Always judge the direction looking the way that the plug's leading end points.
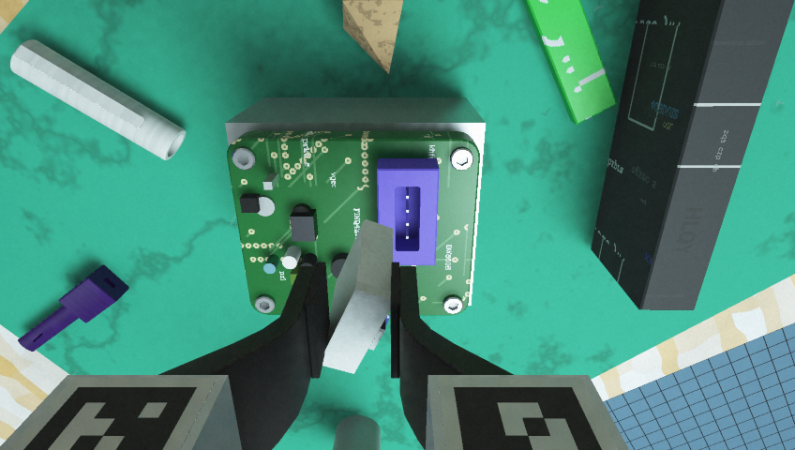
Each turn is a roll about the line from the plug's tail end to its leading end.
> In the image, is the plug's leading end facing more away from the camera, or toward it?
away
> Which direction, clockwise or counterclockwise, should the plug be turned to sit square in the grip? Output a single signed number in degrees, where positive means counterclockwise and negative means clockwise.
+22
